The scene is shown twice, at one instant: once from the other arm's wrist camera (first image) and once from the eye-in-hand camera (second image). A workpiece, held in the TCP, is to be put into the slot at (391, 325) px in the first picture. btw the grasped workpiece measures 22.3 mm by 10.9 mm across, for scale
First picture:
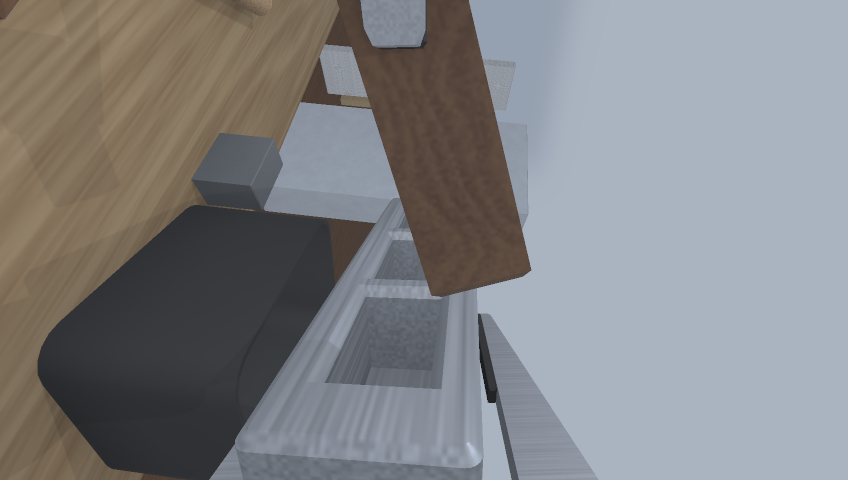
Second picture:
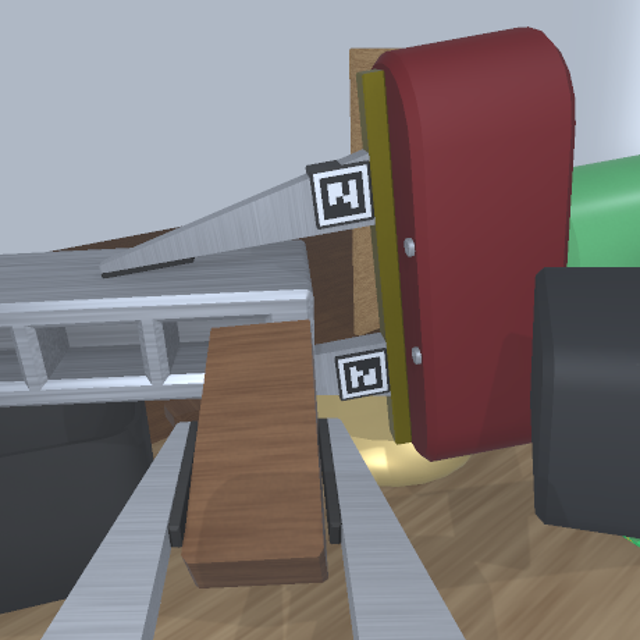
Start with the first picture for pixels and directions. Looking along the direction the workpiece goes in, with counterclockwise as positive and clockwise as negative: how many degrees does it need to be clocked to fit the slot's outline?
-4°
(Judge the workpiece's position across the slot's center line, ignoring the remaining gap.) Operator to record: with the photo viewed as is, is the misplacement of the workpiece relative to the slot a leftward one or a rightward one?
Rightward
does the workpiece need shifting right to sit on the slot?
no
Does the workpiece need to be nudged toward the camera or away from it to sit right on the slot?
Away from it
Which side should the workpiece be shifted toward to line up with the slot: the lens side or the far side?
the far side
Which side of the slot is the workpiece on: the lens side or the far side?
the lens side
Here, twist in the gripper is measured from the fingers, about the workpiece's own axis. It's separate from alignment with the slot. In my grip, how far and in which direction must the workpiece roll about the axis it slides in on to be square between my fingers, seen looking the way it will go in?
5° clockwise
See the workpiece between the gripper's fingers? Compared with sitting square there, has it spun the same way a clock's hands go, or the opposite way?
It has spun the opposite way to a clock's hands, by 5°.
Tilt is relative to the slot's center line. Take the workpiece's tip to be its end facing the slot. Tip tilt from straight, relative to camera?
3° toward the camera.
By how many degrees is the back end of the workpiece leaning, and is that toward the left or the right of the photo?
16°, toward the left.
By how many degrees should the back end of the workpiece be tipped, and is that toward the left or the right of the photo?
16°, toward the right.
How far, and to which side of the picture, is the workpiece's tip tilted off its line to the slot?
16° to the right
